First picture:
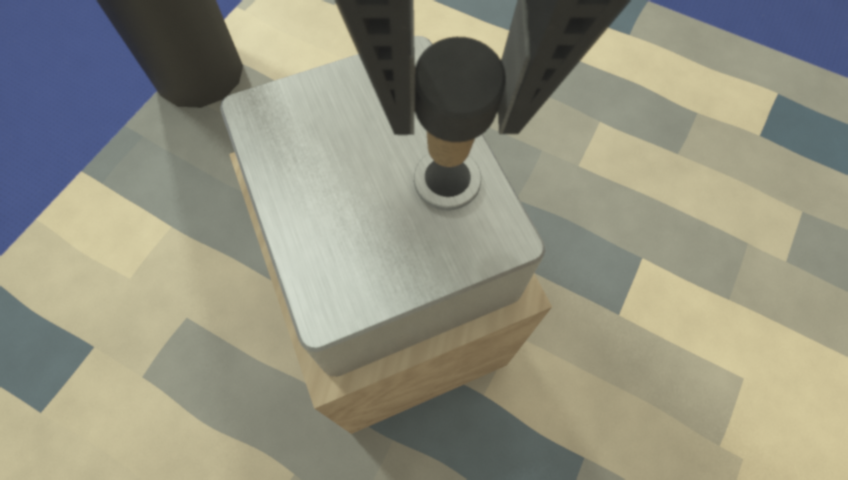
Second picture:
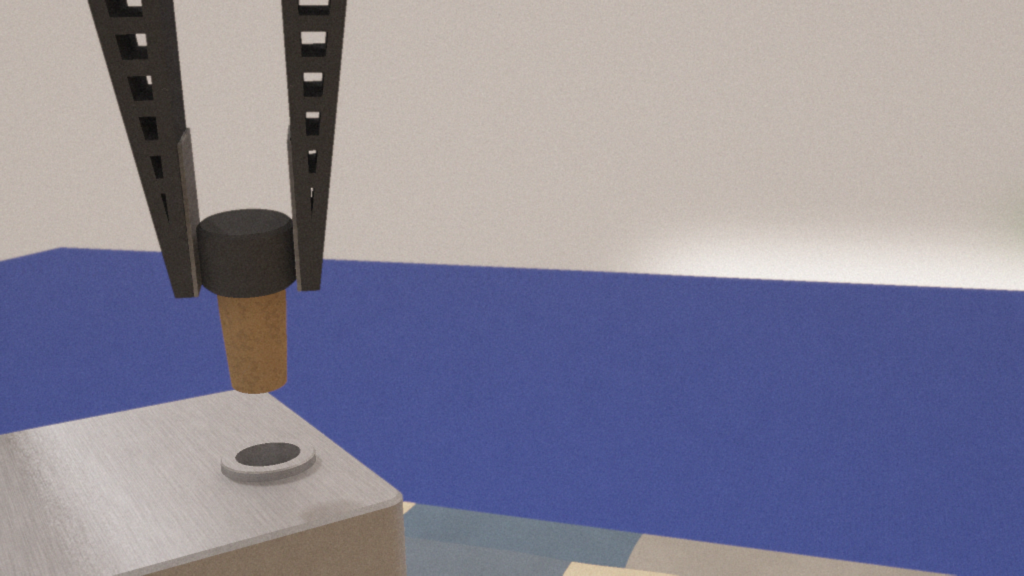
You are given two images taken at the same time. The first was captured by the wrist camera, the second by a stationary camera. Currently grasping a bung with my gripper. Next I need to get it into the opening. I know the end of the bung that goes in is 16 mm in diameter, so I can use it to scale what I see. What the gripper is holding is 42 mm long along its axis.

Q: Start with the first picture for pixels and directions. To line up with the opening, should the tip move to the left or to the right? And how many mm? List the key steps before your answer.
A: Tip at [449, 146], opening at [447, 176]
Gap along the axis ≈ 19.6 mm
Pushed straight in, it lands at [446, 178]
Its miss has a component of 1.5 px to the left
Scale that way ≈ 2.88 px/mm
Offset = 1.5 / 2.88 = 0.5 mm
=> right, 0.5 mm

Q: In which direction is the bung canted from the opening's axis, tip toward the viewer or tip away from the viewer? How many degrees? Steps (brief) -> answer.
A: Tip at [449, 146]
30 mm back along its center line: [456, 99]
If it were straight, that would be at [454, 83]
The difference has a component of 14.7 px toward the viewer
At about 3.06 px/mm, that's 14.7 / 3.06 = 4.8 mm
Its top leans asin(4.8 / 30) = 9° that way, so its tip points away from the viewer
=> away, 9 deg

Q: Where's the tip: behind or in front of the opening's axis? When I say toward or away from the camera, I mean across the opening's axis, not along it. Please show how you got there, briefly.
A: The first picture: tip at [449, 146], opening at [447, 176]
The second picture: tip at [259, 381], opening at [268, 454]
Let g be the gap along the axis, d the offset away from the first picture's camera, and s the offset to the right in the first picture
s ≈ -0.5 mm
In the first picture it looks 9.3 mm out along the axis: 0.51 g + 0.86 d = 9.3
In the second picture it looks 18.1 mm out along the axis: 0.93 g + 0.35 d - 0.07 s = 18.1
Solving: g = 19.8 mm, d = -0.9 mm
=> in front

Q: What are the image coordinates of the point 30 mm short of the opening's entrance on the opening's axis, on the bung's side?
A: [452, 125]

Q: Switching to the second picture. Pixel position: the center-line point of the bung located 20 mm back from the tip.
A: [252, 307]

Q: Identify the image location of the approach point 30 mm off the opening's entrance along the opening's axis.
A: [258, 340]

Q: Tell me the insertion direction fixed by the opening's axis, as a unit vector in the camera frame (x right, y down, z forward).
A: [0.03, 0.98, 0.21]

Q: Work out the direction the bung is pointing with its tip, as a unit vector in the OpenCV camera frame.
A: [-0.01, 0.93, 0.37]

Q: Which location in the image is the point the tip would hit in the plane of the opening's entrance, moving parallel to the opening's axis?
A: [265, 455]

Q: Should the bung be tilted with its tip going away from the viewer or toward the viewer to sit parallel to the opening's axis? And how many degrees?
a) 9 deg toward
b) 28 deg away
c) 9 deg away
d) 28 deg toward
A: a

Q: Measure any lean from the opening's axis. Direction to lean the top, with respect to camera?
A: Away from the camera.
